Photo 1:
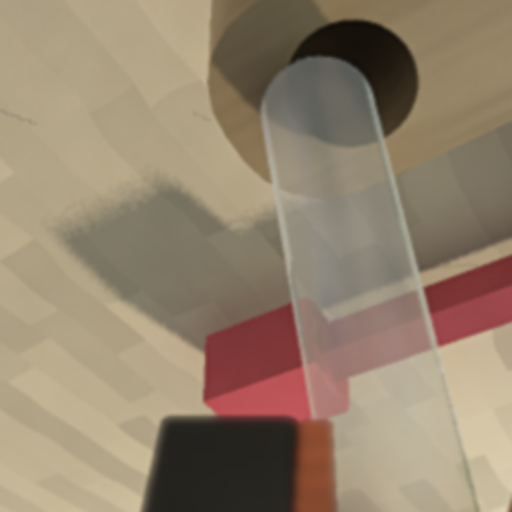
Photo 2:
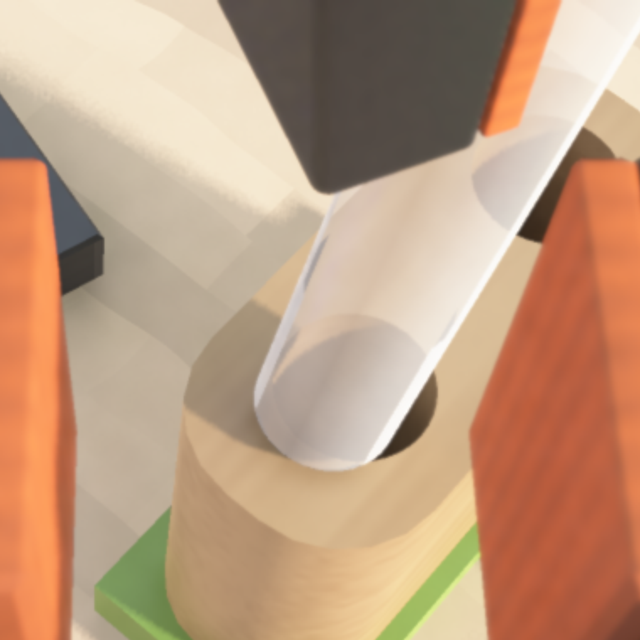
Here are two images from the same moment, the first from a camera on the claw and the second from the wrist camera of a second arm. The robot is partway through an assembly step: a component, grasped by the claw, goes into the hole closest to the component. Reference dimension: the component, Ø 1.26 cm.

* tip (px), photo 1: (316, 107)
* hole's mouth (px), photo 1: (352, 87)
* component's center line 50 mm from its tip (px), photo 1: (398, 488)
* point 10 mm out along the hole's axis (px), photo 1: (355, 150)
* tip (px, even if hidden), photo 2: (322, 411)
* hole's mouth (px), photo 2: (355, 386)
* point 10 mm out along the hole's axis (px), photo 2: (373, 331)
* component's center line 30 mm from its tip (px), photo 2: (423, 212)
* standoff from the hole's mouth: 0.08 cm
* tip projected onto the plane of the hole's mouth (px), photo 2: (321, 415)
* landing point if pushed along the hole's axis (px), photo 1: (316, 102)

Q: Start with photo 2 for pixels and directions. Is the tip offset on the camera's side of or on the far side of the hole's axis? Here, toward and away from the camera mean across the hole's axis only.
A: camera's side

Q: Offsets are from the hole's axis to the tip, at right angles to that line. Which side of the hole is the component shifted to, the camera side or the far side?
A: The camera side, 3.8 mm.

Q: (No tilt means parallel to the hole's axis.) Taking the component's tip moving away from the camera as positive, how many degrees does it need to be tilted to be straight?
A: 4.2°

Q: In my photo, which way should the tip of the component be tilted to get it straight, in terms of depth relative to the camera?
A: Away from the camera

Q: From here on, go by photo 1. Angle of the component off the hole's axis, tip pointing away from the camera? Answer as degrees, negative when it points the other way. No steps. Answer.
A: -0.3

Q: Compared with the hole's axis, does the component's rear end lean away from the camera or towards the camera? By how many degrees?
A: away, 0.3°
